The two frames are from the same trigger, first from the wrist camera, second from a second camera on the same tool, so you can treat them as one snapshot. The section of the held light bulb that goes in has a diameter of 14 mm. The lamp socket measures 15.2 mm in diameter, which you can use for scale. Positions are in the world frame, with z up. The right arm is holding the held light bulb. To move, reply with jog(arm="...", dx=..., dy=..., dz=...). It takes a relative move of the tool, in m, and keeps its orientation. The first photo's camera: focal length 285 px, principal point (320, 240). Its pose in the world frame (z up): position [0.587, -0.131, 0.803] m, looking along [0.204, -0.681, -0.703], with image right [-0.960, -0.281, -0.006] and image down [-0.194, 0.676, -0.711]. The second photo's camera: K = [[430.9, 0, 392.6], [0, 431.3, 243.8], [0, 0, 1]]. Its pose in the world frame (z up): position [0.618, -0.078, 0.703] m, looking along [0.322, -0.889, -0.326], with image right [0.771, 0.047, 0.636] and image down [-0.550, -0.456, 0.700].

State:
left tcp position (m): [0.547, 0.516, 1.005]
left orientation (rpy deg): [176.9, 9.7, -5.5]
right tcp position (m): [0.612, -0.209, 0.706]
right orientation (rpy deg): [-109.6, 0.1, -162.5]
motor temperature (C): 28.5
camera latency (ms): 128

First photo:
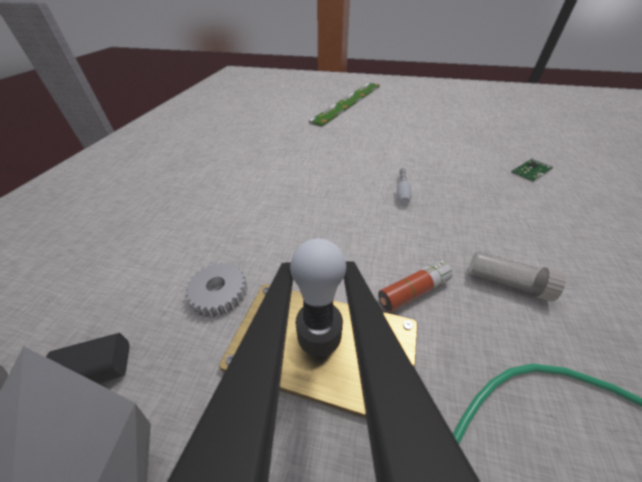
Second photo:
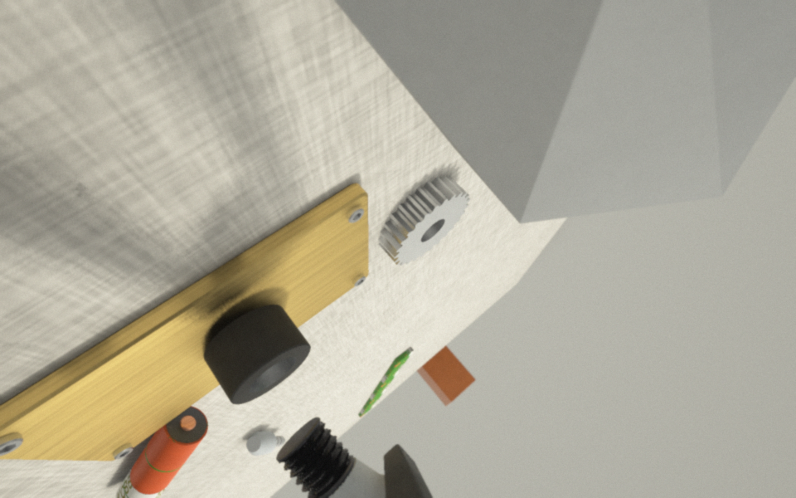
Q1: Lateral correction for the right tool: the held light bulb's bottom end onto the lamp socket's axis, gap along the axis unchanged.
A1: jog(arm="right", dx=0.003, dy=-0.011, dz=0.000)

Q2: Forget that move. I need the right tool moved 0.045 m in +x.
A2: jog(arm="right", dx=0.045, dy=0.000, dz=0.000)
